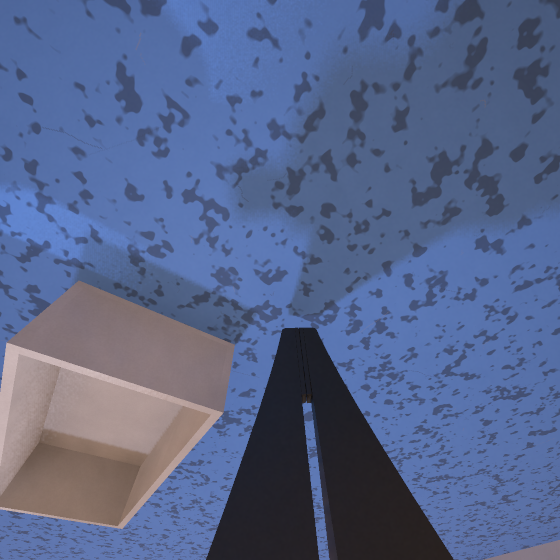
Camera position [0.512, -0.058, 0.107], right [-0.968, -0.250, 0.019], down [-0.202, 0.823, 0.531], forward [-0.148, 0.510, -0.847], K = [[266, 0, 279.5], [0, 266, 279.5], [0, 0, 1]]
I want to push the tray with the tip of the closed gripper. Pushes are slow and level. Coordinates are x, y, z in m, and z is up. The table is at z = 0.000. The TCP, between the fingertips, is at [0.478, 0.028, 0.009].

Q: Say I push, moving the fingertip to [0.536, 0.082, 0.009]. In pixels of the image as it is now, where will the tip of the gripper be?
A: [173, 383]

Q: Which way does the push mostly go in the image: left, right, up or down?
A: left

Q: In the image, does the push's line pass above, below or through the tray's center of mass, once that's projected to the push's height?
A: Through it

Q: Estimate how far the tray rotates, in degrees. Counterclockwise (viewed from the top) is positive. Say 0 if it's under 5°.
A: 0

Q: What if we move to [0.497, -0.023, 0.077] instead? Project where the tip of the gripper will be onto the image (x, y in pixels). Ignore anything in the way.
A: [307, 371]

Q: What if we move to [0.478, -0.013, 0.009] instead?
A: [326, 259]

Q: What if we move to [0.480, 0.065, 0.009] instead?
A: [275, 377]

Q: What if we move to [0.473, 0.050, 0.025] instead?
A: [297, 388]

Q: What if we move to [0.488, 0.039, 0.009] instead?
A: [274, 343]
